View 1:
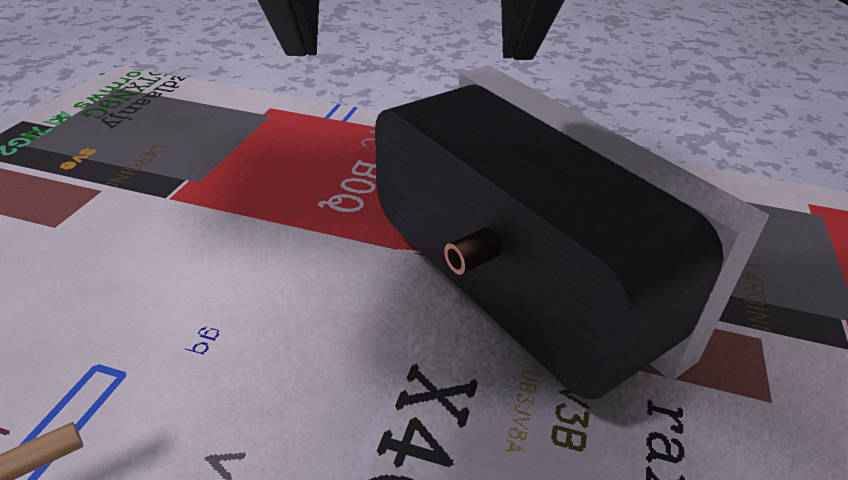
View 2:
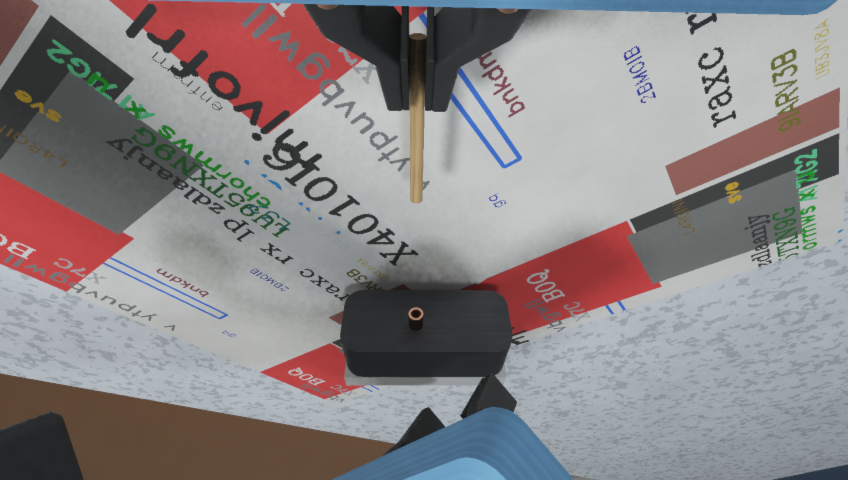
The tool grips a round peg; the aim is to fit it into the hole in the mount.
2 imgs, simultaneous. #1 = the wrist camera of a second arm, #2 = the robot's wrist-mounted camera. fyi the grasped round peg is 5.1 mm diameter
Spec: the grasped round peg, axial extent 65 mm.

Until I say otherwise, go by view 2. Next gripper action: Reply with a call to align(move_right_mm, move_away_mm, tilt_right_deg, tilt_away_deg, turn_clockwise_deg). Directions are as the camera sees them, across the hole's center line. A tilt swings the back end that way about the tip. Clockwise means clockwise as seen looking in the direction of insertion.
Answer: align(0.3, 0.0, 0, 0, 0)
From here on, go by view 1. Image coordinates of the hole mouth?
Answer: [454, 259]
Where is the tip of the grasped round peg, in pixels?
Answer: [78, 434]
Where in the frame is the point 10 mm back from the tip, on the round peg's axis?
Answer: [16, 462]
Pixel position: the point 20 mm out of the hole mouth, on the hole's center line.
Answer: [387, 290]
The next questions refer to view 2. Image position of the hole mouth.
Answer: [415, 313]
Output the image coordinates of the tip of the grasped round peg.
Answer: [416, 199]
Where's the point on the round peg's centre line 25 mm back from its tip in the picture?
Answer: [416, 149]
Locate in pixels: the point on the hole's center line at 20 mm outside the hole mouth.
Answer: [416, 293]
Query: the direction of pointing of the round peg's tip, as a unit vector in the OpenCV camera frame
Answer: [-0.02, 0.68, 0.74]
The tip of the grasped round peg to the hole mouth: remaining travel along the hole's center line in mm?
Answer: 87 mm
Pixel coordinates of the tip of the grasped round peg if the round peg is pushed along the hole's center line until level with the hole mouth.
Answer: [415, 313]
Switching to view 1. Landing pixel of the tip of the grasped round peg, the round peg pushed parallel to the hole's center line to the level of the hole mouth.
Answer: [455, 259]
